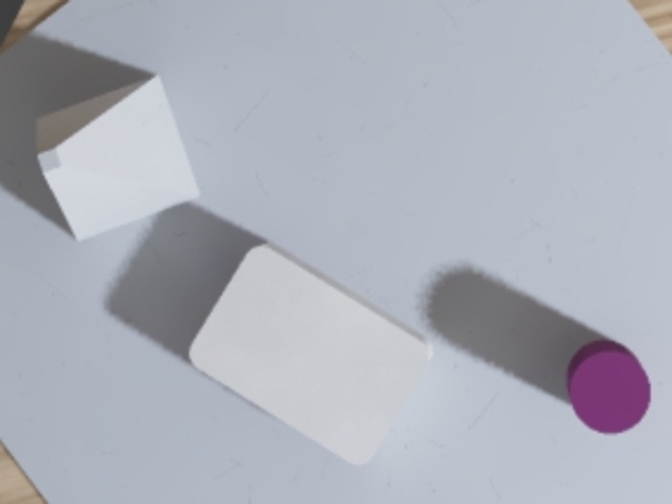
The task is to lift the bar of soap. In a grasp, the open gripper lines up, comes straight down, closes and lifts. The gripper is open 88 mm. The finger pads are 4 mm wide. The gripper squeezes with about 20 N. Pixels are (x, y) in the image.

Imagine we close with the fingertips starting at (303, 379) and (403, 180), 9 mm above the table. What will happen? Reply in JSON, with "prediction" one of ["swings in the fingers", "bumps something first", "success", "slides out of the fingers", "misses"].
{"prediction": "bumps something first"}
